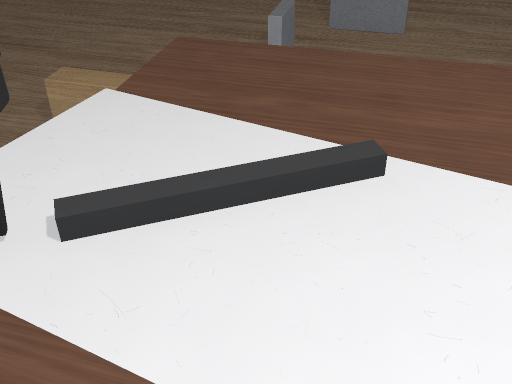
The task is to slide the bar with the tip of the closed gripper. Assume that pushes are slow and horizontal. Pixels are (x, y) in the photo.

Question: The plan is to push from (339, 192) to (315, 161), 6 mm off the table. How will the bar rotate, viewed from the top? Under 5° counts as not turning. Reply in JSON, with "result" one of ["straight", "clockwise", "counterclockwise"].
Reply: {"result": "counterclockwise"}
